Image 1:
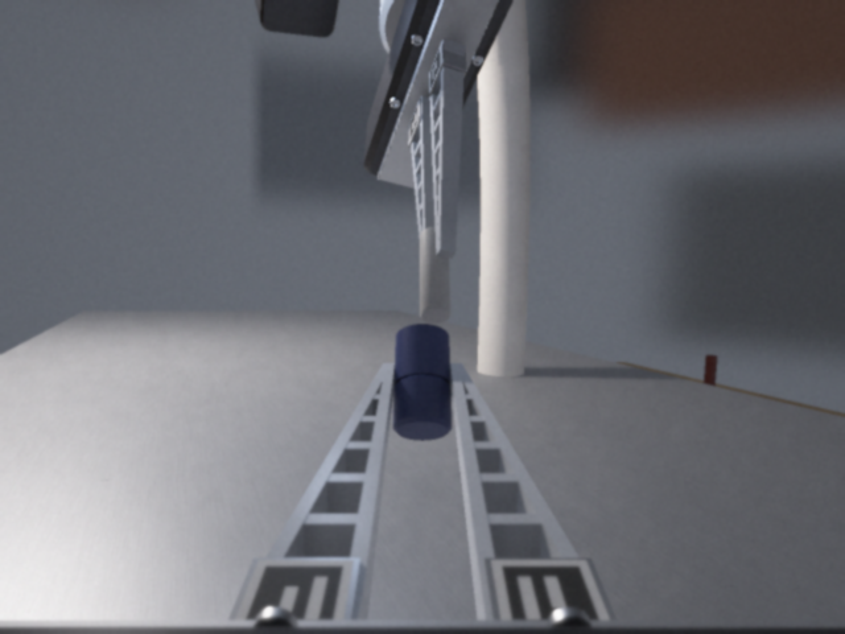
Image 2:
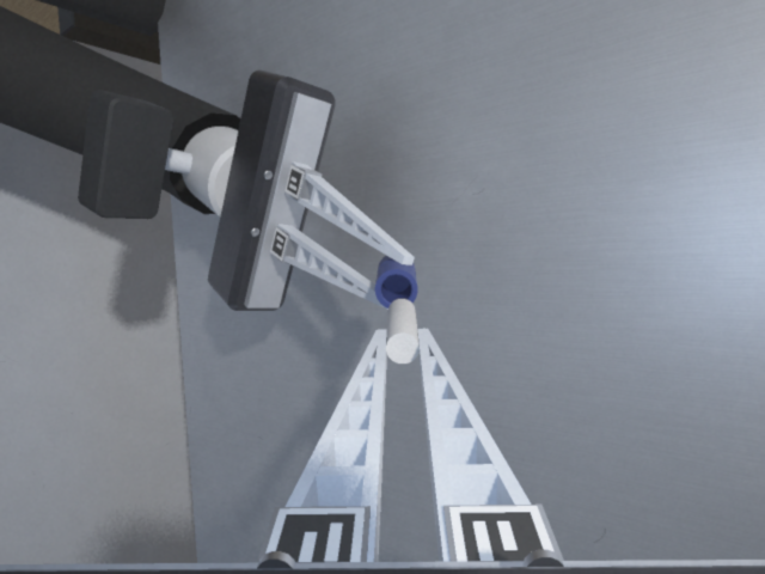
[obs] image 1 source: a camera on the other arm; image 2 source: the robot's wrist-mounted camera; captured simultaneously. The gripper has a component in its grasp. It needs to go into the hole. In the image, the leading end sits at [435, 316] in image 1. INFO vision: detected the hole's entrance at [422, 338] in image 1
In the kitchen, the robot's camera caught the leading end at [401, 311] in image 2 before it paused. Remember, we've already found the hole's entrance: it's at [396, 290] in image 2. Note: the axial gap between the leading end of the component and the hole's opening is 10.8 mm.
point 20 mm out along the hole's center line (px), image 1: [422, 288]
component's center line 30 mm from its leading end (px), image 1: [434, 248]
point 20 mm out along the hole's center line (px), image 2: [396, 305]
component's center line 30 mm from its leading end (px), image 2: [402, 341]
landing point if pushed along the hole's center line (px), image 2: [401, 302]
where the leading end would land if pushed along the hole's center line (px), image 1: [435, 343]
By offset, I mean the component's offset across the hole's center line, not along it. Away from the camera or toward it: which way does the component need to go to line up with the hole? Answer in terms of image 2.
toward
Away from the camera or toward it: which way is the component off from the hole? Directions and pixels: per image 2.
away
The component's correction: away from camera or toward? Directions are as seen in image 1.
Toward the camera.
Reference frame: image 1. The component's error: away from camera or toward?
Away from the camera.
